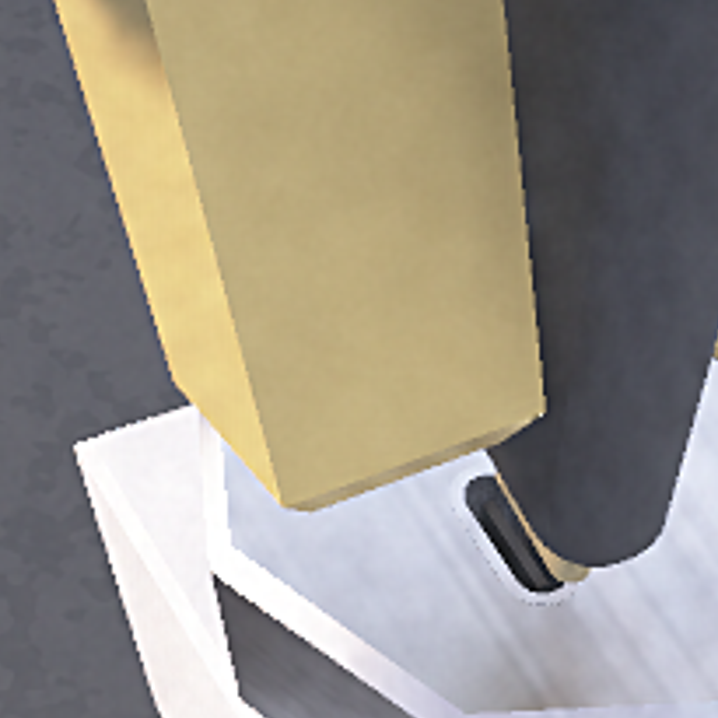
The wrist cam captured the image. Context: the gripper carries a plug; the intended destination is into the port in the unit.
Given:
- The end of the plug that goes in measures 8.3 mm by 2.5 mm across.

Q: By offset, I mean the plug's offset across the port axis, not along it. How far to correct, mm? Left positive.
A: 1.5 mm
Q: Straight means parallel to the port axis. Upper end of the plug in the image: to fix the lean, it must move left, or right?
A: left
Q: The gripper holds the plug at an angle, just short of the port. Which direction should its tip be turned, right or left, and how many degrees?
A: Right, 2.1 degrees
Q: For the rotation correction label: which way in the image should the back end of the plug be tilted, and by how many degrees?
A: Left, 2.1°
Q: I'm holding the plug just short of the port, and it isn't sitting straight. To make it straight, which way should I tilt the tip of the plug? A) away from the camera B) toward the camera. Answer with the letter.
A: B
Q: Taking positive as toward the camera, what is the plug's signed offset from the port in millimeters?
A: +2.2 mm
